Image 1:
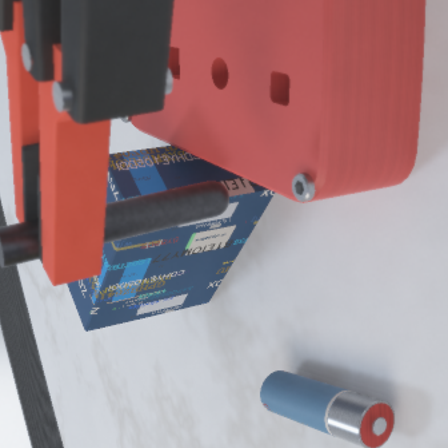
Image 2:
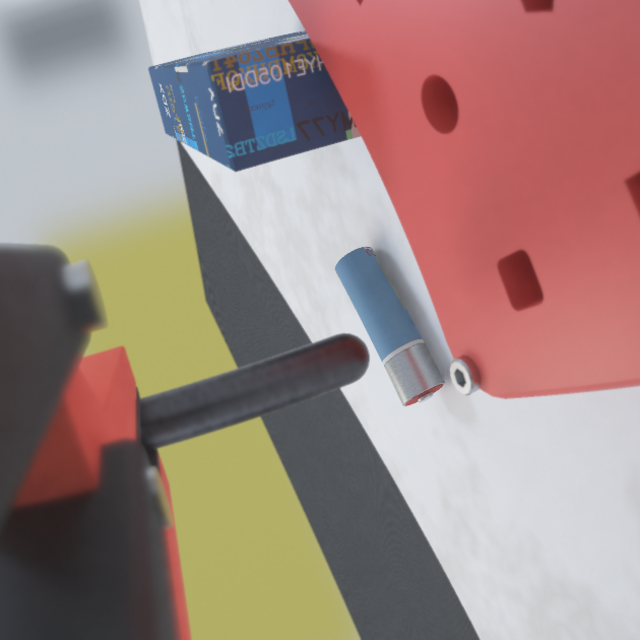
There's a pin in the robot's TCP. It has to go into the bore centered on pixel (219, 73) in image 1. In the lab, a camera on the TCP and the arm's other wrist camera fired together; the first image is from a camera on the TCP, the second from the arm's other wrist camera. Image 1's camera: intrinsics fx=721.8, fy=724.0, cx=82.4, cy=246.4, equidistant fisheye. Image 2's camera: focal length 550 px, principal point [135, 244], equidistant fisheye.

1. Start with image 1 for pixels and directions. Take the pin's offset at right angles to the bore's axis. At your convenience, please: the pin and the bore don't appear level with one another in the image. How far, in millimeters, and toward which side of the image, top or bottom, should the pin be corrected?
Toward the top, 30.4 mm
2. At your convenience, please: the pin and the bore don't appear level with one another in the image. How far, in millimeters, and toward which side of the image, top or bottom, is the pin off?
Toward the bottom, 30.4 mm
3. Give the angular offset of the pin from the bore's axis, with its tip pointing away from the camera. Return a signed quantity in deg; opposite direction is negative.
-2
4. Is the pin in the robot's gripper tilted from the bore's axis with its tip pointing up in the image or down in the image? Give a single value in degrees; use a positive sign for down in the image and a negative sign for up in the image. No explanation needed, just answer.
-3
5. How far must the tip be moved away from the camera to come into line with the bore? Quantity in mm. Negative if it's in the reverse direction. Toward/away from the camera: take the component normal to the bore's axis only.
20.8
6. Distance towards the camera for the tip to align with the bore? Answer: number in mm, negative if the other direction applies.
-20.8
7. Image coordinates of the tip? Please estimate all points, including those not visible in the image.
[226, 195]
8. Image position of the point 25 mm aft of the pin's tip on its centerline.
[129, 217]
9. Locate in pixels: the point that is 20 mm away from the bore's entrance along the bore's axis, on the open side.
[153, 79]
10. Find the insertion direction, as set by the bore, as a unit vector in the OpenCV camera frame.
[0.93, -0.18, 0.33]
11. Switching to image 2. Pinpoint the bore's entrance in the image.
[439, 104]
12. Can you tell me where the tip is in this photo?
[366, 350]
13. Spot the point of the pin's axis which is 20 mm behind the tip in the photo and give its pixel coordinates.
[251, 391]
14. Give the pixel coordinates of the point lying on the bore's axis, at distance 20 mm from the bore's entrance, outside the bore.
[320, 136]
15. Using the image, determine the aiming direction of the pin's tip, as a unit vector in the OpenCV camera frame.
[0.96, -0.29, -0.01]
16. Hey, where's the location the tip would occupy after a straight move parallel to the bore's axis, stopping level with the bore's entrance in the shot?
[441, 318]
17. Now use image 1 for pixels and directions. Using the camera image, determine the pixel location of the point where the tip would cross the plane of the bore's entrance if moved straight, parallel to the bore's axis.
[279, 186]
